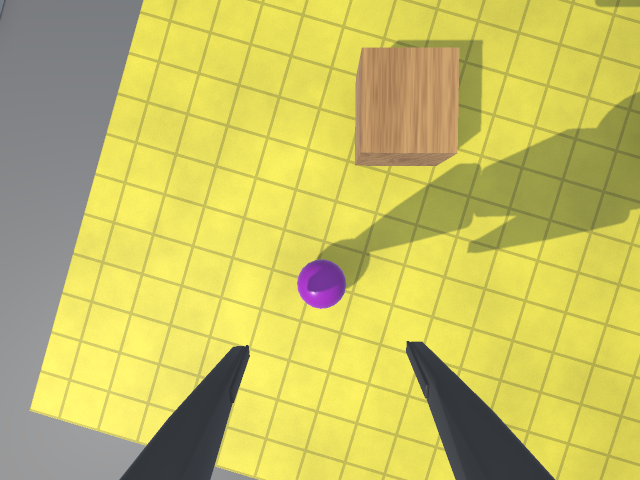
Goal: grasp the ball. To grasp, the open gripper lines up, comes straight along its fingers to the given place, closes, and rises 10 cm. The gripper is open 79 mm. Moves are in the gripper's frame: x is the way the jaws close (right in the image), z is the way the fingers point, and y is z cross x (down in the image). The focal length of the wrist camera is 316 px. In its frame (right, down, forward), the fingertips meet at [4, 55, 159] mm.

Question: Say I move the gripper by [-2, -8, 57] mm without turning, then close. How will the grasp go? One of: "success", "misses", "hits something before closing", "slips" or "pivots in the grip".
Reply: success
